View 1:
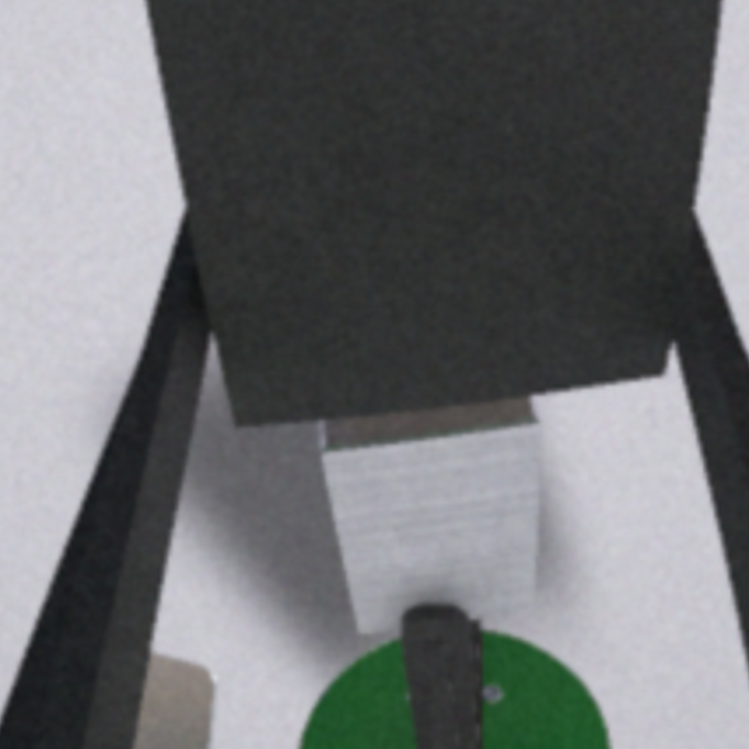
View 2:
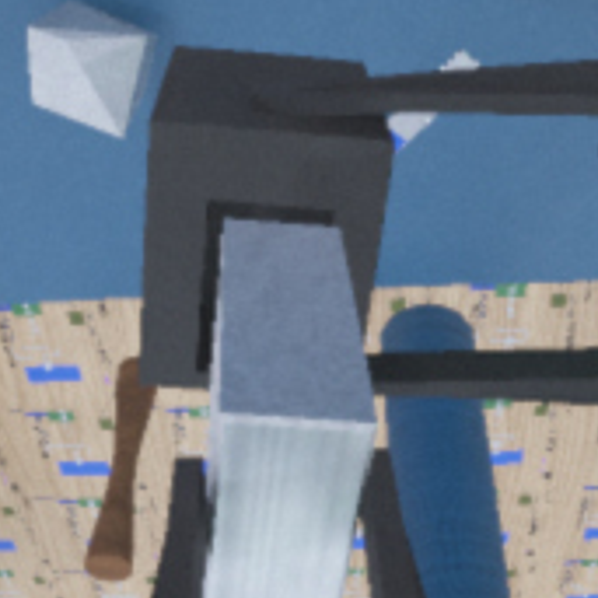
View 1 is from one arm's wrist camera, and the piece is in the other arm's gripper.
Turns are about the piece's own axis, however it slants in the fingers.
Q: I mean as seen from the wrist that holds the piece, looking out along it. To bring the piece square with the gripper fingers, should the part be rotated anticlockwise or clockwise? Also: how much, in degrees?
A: anticlockwise, 8°
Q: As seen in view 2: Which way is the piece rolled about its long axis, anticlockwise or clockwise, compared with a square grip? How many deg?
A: clockwise, 8°
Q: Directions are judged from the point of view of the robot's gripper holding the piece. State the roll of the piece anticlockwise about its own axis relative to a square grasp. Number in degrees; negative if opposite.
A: -8
